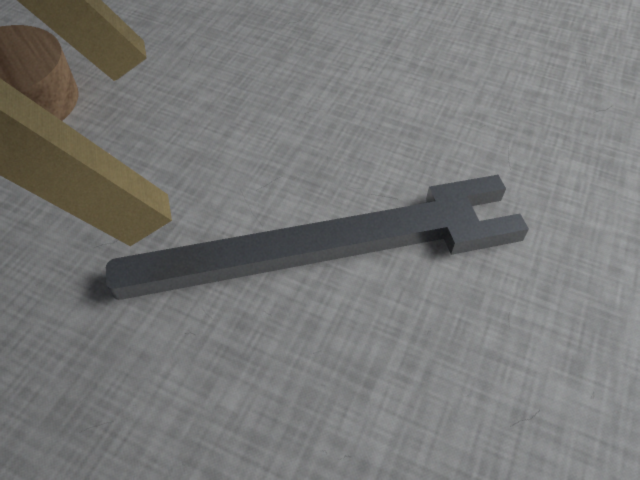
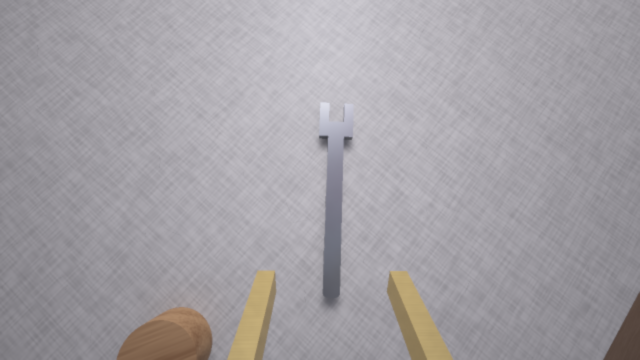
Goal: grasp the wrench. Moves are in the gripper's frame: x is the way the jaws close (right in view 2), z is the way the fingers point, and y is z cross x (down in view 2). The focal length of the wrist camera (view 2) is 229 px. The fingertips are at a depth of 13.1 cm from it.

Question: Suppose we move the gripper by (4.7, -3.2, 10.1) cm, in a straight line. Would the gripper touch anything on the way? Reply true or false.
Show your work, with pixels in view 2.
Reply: Path of the gripper's tip: (332, 280) to (375, 173)
Height above the table: 7.5 cm to 0.3 cm
After 10.2 cm, a finger hits the wrench at (327, 187).
Answer: true

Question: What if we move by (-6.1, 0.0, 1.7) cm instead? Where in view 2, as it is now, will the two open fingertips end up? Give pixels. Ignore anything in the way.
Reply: (184, 259) and (284, 259)

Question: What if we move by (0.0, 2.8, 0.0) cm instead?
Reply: (278, 316) and (382, 316)

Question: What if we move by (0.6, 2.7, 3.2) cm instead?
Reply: (293, 276) and (378, 277)

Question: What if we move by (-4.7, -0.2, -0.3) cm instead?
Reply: (188, 281) and (305, 281)

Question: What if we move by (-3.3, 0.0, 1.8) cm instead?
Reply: (229, 259) and (329, 259)

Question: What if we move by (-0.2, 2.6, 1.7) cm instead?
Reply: (278, 291) and (372, 291)
